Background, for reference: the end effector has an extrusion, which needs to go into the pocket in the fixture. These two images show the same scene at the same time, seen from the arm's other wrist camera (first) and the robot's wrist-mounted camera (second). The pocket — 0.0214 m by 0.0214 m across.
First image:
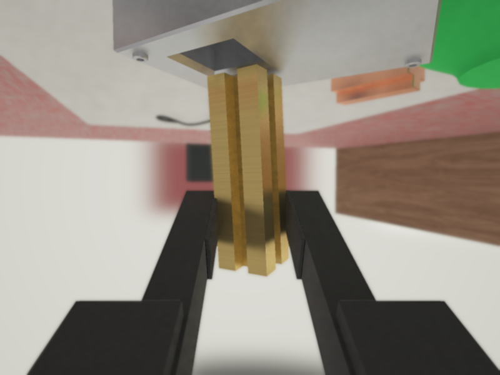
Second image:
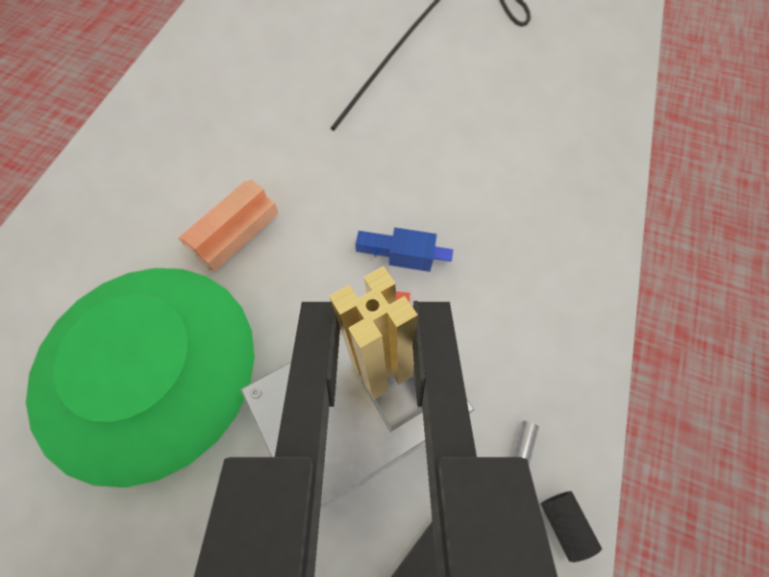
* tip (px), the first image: (245, 77)
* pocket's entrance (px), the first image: (221, 62)
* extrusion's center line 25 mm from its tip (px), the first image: (249, 145)
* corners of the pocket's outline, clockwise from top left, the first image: (175, 57), (231, 42), (264, 66), (214, 76)
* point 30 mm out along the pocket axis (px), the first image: (222, 152)
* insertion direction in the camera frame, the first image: [0.00, -1.00, -0.04]
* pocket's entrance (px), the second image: (399, 391)
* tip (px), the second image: (381, 369)
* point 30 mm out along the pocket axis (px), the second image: (403, 375)
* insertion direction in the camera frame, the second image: [0.00, 0.43, 0.90]
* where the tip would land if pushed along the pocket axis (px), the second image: (381, 370)
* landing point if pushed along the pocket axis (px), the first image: (245, 71)
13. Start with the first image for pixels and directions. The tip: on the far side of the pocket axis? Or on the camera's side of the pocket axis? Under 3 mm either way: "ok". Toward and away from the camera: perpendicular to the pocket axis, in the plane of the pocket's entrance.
far side
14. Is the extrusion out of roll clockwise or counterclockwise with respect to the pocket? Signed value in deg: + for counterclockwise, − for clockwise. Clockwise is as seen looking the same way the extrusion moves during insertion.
0
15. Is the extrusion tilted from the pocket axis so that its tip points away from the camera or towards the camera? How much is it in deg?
2° towards
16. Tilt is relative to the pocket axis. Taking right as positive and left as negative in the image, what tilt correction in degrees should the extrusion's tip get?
3°
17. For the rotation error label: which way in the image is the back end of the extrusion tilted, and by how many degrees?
Right, 3°
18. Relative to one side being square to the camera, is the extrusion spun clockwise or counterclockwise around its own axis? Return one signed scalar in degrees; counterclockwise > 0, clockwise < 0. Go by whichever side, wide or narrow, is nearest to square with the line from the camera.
30
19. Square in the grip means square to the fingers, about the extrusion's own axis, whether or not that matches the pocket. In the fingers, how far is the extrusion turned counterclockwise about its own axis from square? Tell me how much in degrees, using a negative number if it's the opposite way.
31
